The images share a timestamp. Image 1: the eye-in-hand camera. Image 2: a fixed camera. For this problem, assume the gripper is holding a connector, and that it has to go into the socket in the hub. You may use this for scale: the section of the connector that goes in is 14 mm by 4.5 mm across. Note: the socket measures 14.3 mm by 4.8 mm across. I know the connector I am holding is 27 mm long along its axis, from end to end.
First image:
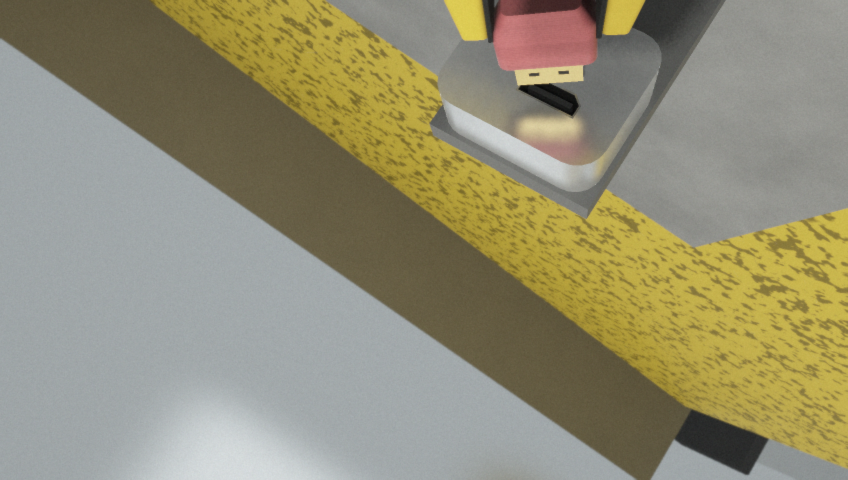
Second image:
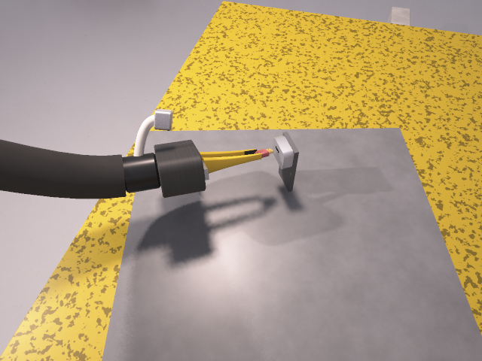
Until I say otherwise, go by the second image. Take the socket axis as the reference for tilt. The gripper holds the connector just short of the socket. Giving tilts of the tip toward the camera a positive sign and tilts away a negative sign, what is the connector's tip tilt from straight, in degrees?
-4°
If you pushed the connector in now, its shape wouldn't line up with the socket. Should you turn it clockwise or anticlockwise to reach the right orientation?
Turn it clockwise.
